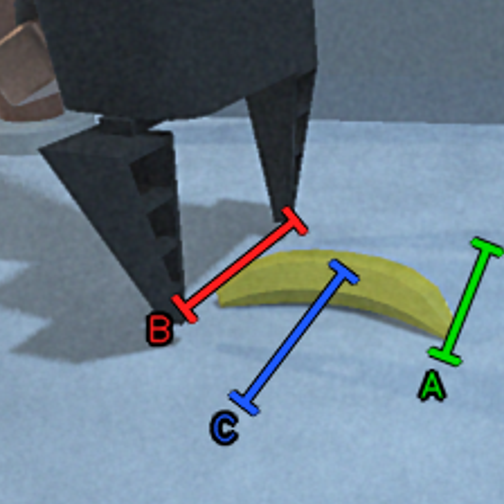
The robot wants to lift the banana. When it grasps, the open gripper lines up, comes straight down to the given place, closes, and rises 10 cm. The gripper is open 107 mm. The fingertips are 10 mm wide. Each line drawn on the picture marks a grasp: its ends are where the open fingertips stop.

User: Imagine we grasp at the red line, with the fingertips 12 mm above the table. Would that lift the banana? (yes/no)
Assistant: no
